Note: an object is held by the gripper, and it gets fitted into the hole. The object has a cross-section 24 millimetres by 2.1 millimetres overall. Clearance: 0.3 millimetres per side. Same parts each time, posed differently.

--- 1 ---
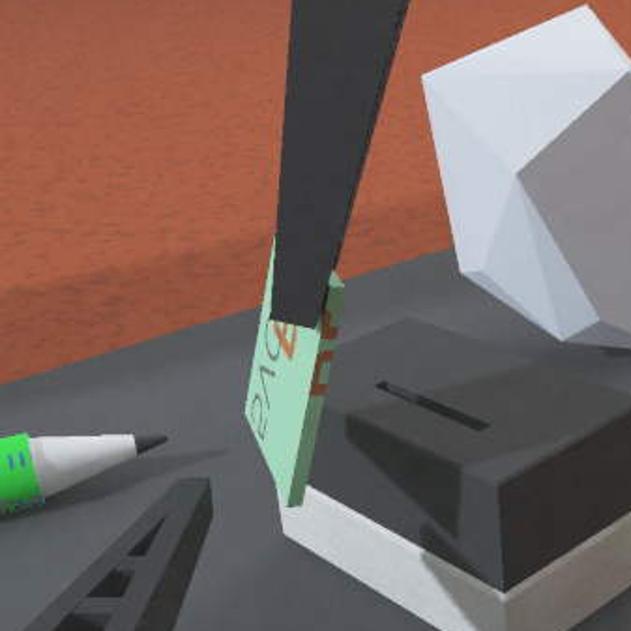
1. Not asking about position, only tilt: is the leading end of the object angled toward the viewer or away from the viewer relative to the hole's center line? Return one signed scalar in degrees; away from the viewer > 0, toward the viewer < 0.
+4
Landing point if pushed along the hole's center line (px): (274, 474)

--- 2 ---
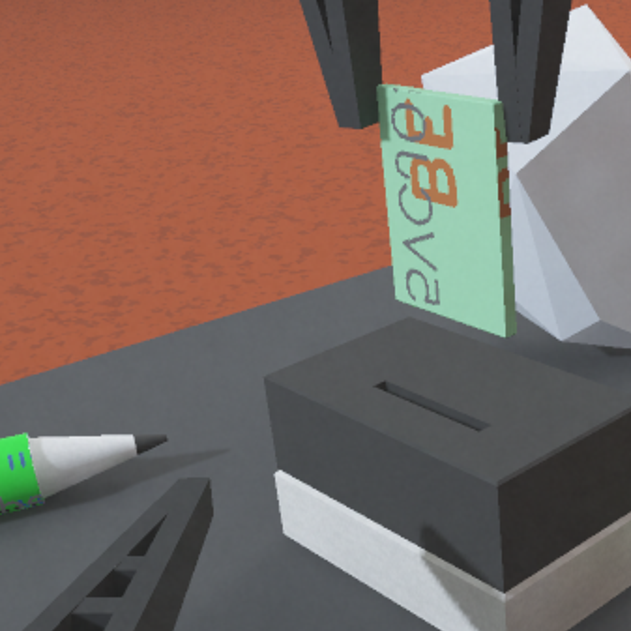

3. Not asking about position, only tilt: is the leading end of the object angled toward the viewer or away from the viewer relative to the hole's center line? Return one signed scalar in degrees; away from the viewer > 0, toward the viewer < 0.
-1
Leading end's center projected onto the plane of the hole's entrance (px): (461, 418)

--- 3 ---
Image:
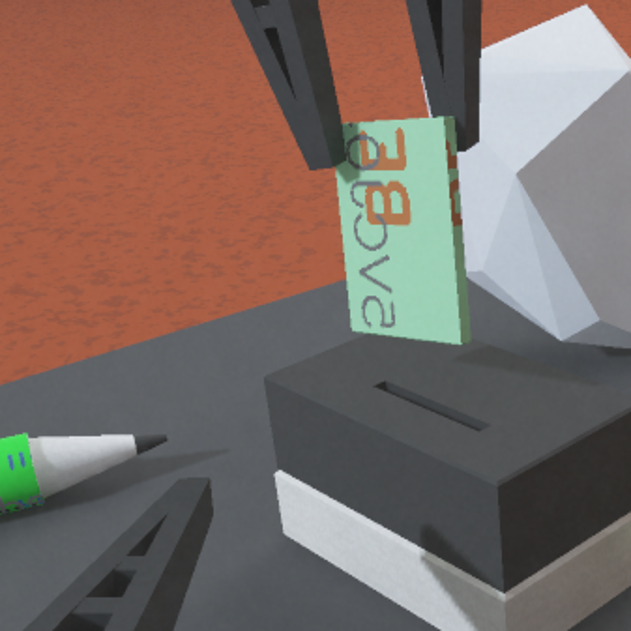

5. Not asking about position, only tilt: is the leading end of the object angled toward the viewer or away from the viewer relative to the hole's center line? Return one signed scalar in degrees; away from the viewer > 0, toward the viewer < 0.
-12
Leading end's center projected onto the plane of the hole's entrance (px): (415, 404)
